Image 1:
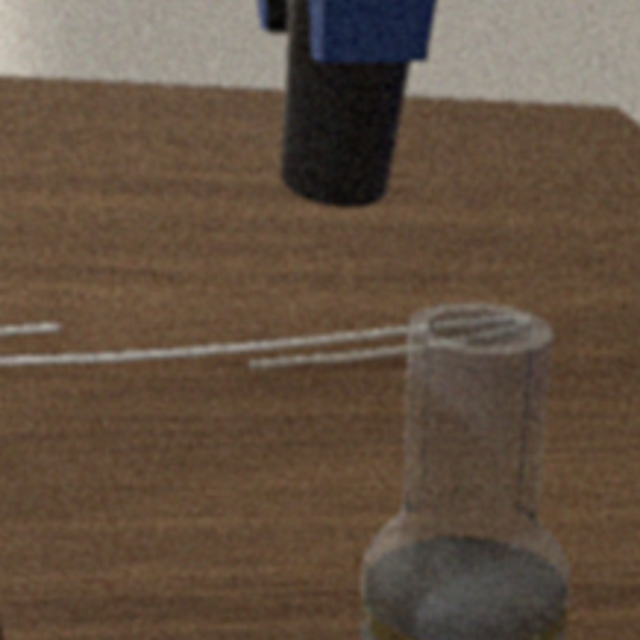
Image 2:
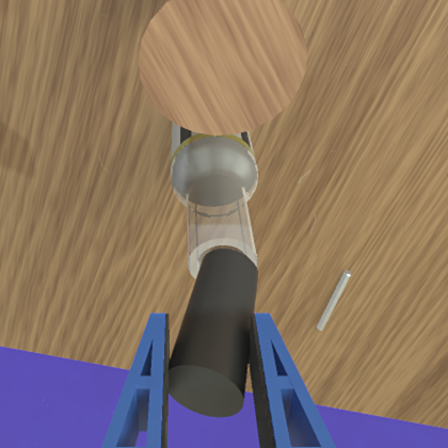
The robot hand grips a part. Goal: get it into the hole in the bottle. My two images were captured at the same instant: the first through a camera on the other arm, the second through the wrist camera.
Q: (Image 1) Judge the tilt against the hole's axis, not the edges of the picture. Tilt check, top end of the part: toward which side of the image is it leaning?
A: Right
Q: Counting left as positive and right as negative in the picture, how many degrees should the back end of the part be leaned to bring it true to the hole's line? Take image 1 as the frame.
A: 7°
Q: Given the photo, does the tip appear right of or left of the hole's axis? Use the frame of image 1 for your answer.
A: Left
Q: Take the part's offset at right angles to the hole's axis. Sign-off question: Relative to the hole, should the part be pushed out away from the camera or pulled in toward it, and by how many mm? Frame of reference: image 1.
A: Out away from the camera, 9.9 mm
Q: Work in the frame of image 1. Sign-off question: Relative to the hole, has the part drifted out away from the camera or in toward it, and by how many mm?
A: In toward the camera, 9.9 mm
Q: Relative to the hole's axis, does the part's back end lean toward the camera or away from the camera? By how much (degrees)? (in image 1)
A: Toward, 14°
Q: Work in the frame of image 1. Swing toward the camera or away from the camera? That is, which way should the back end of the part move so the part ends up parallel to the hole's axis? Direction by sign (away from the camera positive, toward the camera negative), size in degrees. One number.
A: 14
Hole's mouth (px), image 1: (481, 327)
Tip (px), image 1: (334, 180)
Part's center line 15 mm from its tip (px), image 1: (347, 72)
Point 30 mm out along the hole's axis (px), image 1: (492, 124)
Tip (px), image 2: (229, 269)
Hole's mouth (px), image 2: (222, 264)
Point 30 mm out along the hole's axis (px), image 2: (231, 355)
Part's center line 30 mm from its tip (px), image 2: (202, 391)
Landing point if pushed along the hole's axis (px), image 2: (222, 206)
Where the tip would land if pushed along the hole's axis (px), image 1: (334, 344)
